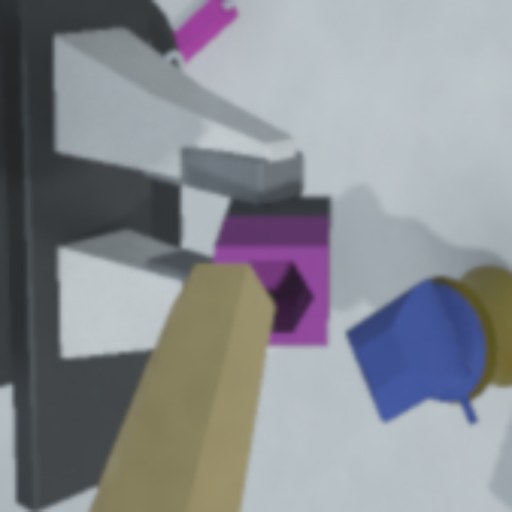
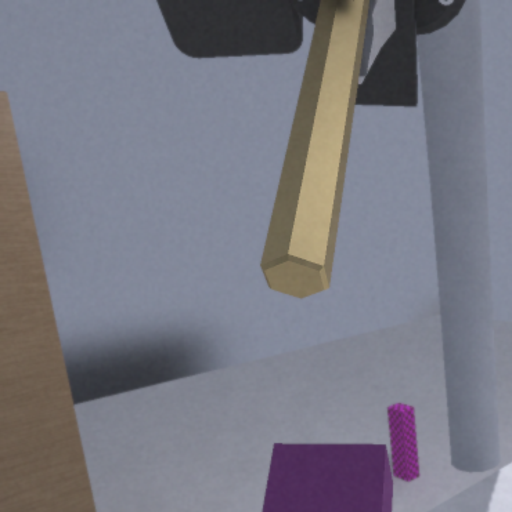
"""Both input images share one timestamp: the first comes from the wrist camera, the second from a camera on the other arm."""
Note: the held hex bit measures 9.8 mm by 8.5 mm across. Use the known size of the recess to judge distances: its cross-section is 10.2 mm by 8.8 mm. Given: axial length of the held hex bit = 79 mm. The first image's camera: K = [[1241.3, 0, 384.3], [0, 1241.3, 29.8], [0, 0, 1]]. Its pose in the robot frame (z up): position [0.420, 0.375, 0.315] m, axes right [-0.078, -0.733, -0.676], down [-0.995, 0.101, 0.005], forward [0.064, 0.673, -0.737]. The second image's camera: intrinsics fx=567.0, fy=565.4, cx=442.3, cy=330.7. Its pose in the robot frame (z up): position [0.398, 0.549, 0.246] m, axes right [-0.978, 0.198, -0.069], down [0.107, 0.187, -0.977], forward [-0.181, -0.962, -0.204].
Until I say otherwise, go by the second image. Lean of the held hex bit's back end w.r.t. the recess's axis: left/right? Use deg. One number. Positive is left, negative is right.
0
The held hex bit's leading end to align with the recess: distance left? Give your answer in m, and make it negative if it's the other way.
-0.0086
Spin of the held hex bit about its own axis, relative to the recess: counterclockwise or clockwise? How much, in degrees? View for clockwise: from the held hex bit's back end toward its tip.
0°
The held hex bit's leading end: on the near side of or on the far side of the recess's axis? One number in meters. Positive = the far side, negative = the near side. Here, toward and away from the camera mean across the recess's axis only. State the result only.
-0.0011
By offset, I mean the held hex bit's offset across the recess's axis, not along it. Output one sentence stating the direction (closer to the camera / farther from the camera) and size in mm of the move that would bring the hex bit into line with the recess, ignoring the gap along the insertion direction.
Move it 1.1 mm farther from the camera.
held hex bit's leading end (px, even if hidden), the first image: [223, 304]
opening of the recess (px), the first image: [271, 297]
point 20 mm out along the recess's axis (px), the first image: [259, 364]
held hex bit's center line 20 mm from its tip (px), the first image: [199, 390]
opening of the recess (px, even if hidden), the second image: [338, 465]
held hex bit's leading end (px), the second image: [295, 280]
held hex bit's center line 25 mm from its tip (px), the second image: [317, 157]
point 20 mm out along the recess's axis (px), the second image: [353, 323]
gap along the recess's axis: 0.0250 m
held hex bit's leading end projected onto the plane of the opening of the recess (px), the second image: [263, 455]
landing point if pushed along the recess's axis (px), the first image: [244, 229]
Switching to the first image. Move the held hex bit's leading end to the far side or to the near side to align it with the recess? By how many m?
0.0072 m to the far side
